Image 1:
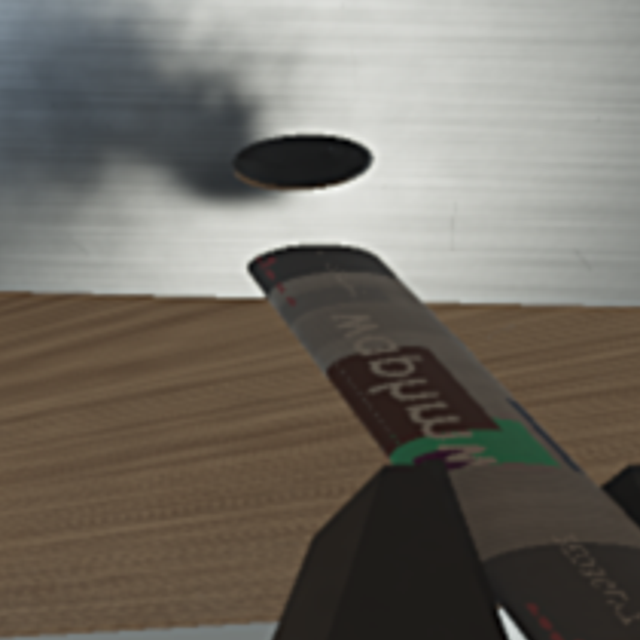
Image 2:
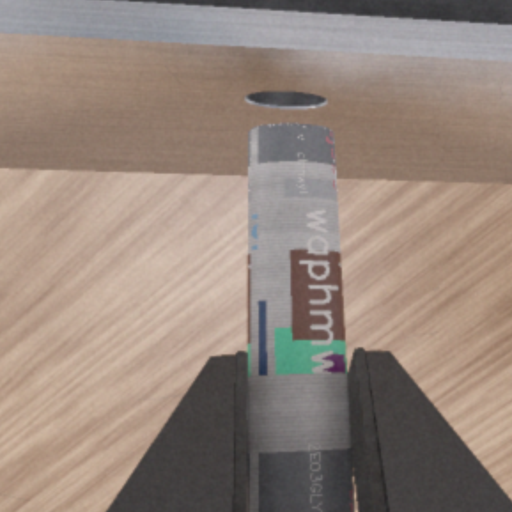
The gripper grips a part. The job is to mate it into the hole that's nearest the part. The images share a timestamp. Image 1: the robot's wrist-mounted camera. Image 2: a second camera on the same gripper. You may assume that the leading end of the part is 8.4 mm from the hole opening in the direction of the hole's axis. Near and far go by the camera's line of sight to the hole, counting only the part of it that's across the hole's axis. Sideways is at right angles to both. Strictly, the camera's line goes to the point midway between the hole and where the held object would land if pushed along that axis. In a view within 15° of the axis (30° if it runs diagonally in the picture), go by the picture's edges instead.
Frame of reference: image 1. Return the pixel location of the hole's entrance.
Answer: (302, 162)
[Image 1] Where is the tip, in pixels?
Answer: (311, 262)
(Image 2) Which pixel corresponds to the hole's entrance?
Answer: (286, 100)
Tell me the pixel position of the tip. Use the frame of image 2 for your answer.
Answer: (291, 128)
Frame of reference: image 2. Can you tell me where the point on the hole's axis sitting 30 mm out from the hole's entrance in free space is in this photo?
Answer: (285, 281)
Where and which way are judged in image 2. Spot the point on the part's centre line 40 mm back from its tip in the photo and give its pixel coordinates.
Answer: (299, 416)
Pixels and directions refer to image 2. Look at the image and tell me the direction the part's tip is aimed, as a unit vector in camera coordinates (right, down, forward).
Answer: [-0.04, -0.92, 0.39]
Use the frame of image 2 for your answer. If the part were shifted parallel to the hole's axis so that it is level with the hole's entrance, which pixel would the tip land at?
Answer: (291, 79)
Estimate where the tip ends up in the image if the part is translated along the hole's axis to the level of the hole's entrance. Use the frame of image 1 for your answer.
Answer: (275, 223)
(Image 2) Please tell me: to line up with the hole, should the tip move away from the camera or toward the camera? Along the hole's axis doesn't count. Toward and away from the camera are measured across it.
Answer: Away
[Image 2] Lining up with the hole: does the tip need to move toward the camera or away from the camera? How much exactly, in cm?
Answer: Away, 0.64 cm
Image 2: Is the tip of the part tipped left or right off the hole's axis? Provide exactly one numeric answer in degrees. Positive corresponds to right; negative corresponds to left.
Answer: -1
